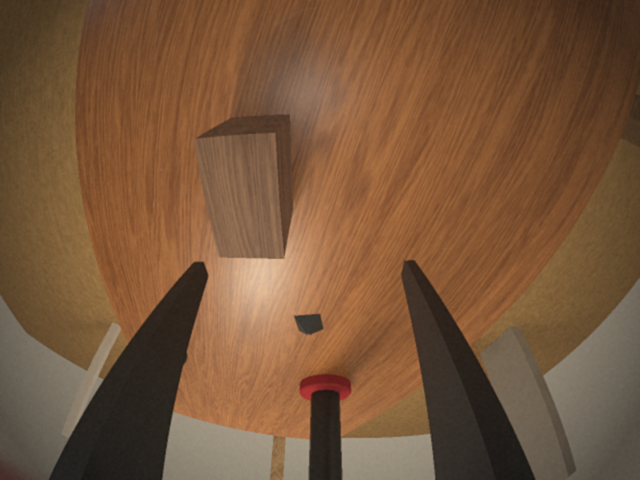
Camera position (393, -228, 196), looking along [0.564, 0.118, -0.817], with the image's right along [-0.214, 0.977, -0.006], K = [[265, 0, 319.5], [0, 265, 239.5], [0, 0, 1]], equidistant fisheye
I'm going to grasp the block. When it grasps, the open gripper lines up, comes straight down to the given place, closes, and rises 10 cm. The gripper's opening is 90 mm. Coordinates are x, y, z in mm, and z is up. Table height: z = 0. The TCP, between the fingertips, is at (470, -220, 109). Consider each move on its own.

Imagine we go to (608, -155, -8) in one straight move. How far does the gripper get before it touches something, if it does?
About 179 mm

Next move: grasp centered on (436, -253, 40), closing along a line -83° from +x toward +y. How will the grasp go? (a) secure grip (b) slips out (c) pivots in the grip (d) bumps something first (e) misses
a

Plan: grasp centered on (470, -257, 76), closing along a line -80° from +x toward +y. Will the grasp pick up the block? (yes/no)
no

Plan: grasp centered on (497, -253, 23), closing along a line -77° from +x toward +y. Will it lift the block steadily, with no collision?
Yes

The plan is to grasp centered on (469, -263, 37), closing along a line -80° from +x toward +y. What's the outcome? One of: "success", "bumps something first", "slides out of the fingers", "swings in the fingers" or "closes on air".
success

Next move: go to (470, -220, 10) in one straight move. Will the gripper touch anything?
Yes.

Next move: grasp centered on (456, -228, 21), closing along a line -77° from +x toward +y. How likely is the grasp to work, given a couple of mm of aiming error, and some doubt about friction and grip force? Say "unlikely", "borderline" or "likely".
unlikely

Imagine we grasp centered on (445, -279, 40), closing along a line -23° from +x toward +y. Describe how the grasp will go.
It slips out as the fingers close.

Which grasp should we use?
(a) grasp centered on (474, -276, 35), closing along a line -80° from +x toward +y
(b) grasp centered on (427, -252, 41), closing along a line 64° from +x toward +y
(a)

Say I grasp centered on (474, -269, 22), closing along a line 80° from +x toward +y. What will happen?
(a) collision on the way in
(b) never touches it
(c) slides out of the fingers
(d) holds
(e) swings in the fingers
d

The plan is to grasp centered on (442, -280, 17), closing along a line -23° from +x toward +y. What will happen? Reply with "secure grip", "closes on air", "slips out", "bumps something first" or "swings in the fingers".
slips out

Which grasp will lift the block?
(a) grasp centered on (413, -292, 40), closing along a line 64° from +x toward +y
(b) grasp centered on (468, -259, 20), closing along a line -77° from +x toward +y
(b)
